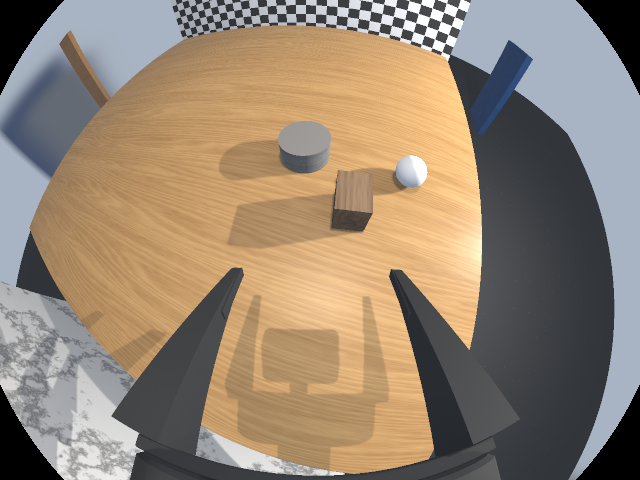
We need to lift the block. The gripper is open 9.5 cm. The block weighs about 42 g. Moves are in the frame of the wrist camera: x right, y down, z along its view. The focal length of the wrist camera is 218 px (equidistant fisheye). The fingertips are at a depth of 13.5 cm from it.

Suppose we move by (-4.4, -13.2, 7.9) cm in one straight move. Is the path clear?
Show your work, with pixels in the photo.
Path of the gripper's tip: (316, 273) to (276, 136)
Height above the table: 8.3 cm to 5.4 cm
Nothing is in the way.
Answer: Yes.

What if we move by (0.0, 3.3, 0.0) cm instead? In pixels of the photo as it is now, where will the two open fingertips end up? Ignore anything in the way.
(246, 319) and (387, 320)

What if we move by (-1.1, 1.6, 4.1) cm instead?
(248, 282) and (361, 284)

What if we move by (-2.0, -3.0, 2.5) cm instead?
(230, 227) and (354, 228)

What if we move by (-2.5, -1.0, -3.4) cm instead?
(181, 259) and (363, 264)
